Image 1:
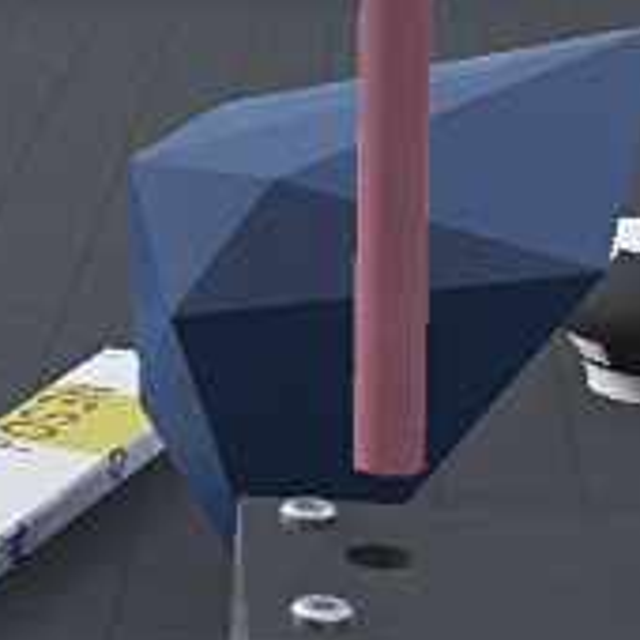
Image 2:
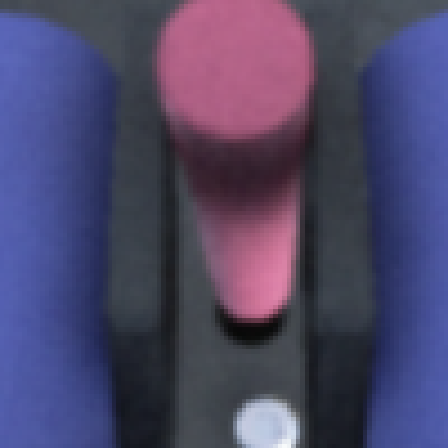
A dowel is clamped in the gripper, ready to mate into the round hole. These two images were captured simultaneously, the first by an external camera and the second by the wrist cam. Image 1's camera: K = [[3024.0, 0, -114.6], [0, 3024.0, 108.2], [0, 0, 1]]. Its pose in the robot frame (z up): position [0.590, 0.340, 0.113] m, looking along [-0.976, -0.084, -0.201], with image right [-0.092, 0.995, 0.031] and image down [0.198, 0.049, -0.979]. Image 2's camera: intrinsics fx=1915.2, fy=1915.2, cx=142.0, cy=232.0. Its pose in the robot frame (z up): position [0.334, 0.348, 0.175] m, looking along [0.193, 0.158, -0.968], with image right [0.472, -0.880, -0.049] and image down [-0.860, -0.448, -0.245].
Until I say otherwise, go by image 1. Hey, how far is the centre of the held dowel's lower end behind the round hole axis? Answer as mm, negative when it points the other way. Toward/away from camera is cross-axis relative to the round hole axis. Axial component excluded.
0

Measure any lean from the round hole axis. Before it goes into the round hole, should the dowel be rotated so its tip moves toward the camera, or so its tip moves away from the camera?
It should be rotated so its tip moves away from the camera.

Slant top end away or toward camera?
toward
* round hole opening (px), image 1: (378, 556)
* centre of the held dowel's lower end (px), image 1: (388, 470)
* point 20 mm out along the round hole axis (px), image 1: (395, 310)
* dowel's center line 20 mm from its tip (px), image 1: (392, 214)
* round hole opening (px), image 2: (251, 310)
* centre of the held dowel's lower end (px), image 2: (251, 282)
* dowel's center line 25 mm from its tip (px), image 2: (248, 237)
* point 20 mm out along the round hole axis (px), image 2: (253, 248)
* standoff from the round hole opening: 7 mm
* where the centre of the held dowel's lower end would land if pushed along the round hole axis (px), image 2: (251, 303)
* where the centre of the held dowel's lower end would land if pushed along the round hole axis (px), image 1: (382, 559)

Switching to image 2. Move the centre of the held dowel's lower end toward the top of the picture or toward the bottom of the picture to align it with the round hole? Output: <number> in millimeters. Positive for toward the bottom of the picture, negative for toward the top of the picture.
1

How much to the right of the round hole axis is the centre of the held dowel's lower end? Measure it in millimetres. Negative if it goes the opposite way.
0

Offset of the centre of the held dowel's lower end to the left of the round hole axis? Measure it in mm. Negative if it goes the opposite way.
0
